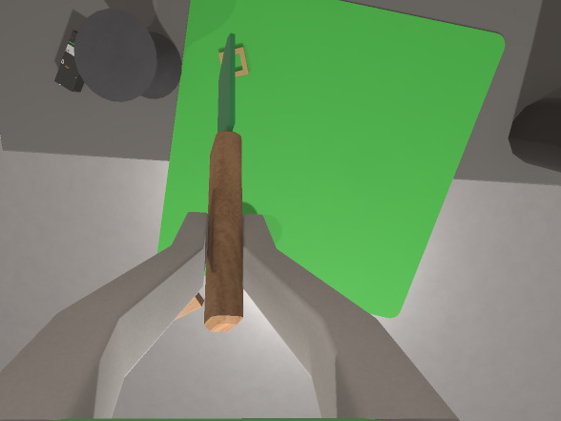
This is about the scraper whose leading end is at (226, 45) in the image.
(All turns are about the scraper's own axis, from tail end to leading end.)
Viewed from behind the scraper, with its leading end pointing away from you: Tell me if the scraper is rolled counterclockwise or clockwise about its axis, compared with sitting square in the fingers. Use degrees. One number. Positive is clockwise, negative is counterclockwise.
+11

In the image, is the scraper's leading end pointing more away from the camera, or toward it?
away

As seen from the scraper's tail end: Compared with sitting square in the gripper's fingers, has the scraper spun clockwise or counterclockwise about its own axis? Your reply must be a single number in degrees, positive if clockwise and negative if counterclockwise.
+11

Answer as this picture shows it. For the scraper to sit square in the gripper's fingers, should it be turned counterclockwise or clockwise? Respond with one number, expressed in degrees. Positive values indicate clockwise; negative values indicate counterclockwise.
-11

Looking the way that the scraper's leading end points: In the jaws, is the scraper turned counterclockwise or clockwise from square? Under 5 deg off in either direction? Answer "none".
clockwise
